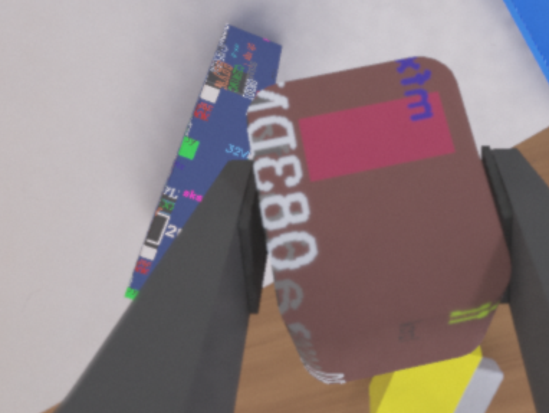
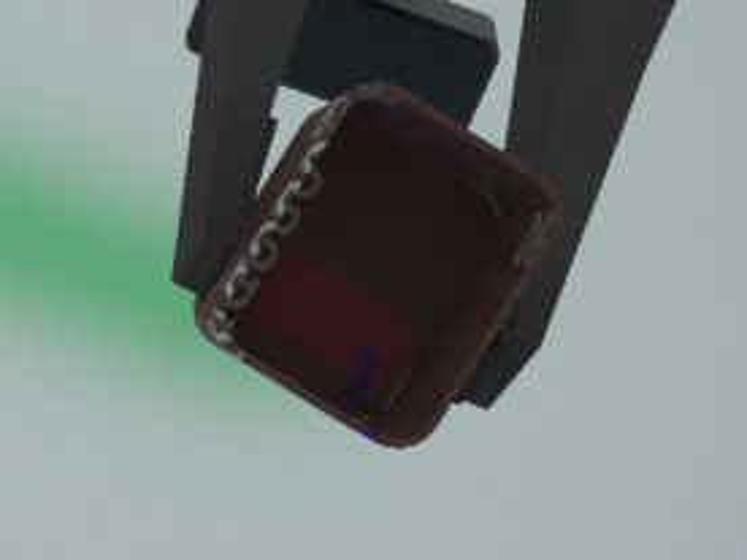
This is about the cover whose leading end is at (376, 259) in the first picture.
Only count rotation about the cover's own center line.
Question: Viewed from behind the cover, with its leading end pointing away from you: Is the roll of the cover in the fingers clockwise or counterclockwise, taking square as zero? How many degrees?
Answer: 10 deg counterclockwise

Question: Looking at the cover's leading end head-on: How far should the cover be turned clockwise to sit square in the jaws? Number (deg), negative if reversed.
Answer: -10

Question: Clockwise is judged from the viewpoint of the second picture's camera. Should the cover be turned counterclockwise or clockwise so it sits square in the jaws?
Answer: Counterclockwise
